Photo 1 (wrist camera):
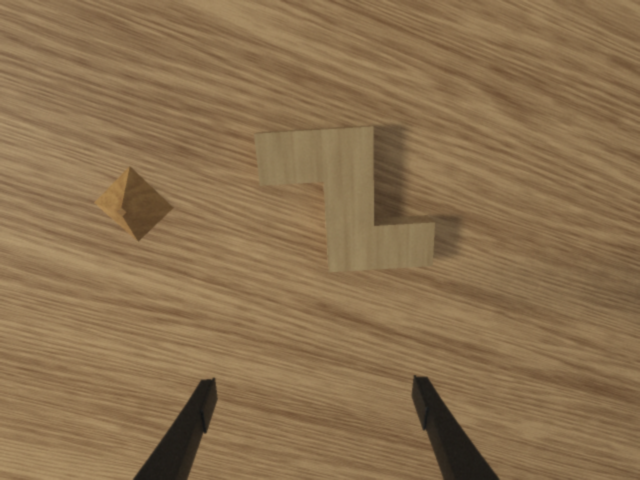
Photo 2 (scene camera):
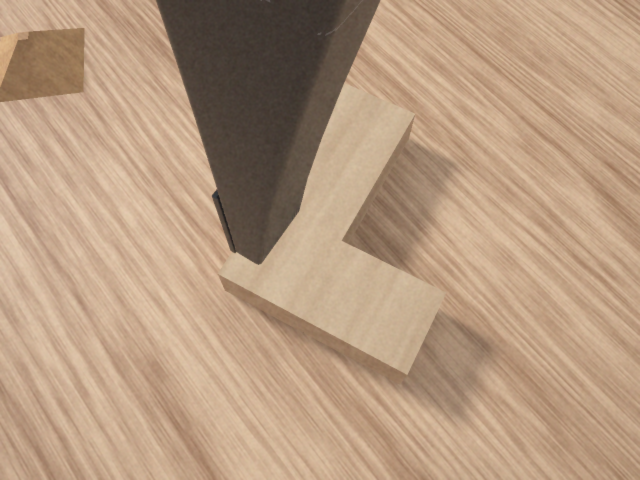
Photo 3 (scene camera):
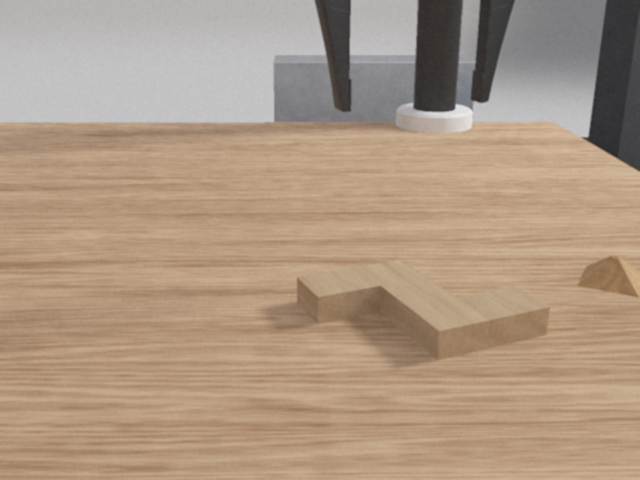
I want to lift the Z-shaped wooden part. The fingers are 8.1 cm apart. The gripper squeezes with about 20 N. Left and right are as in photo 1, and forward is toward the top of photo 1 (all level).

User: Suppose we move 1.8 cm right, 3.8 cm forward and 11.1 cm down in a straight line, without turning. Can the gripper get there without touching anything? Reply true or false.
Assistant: false
